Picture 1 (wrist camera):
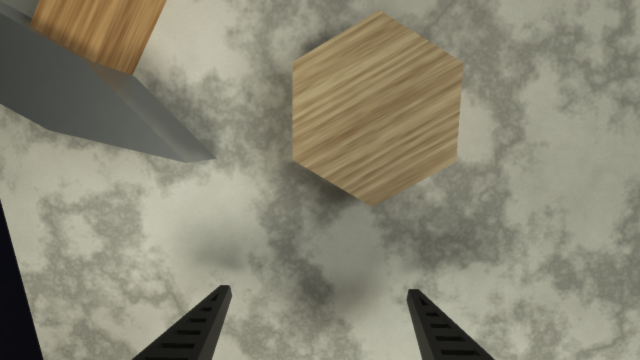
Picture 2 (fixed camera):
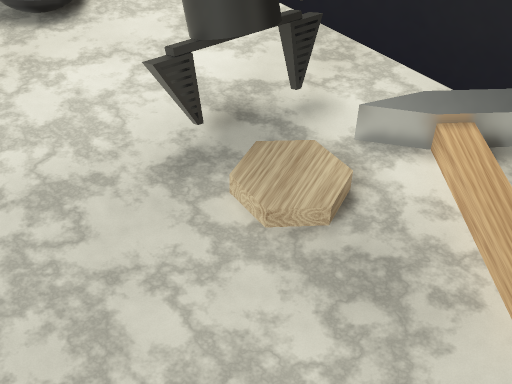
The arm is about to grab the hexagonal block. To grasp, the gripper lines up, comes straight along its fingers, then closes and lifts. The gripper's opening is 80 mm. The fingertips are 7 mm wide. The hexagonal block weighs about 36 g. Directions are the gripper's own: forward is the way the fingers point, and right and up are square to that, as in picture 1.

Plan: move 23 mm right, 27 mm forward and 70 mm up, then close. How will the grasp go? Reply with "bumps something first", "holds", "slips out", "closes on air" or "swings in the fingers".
holds
